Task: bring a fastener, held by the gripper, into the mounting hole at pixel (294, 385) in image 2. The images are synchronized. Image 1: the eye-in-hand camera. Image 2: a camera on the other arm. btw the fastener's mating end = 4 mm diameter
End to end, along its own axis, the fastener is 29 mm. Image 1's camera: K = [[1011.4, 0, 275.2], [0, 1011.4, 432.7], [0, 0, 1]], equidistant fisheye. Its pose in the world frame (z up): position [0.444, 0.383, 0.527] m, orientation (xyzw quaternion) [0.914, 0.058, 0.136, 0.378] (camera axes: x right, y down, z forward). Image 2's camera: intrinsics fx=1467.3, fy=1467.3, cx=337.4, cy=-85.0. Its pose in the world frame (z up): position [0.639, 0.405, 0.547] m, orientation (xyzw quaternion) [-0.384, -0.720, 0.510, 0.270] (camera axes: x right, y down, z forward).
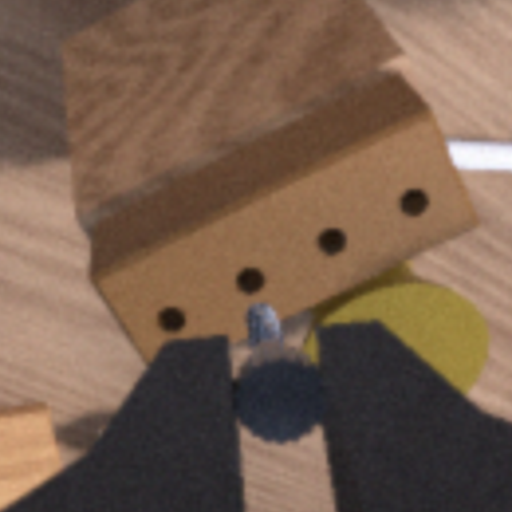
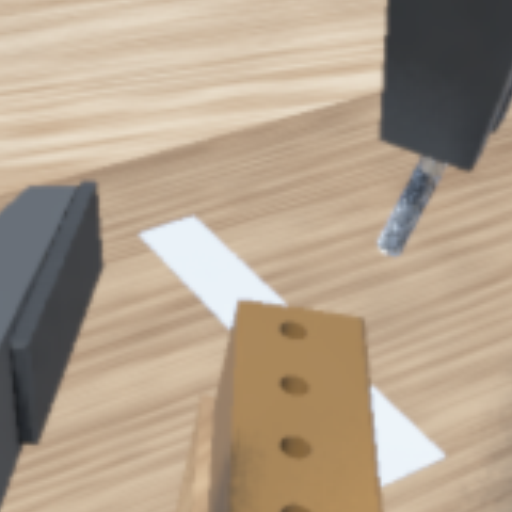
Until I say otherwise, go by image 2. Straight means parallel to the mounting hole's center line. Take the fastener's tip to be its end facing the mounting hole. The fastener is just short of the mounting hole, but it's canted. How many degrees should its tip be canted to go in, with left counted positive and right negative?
-11°
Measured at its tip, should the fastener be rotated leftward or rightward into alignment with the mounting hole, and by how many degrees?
Rightward, 11°
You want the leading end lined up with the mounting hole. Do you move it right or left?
Left
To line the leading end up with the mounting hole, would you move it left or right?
Left
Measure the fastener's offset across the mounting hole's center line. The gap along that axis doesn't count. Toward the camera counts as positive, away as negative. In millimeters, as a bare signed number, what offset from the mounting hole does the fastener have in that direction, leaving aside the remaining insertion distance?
1.1
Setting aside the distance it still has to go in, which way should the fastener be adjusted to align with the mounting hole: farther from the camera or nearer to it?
Farther
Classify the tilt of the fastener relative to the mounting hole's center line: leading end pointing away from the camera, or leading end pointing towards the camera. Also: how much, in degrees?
2° away
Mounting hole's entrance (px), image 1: (250, 281)
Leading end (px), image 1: (260, 317)
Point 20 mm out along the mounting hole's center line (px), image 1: (263, 344)
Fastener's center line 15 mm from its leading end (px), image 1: (270, 355)
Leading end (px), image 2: (388, 248)
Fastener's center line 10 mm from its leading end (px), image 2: (416, 195)
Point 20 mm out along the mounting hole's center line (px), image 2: (320, 276)
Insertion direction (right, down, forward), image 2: [-0.21, 0.93, 0.32]
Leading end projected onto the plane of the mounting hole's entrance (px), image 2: (348, 404)
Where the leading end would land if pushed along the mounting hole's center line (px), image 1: (241, 230)
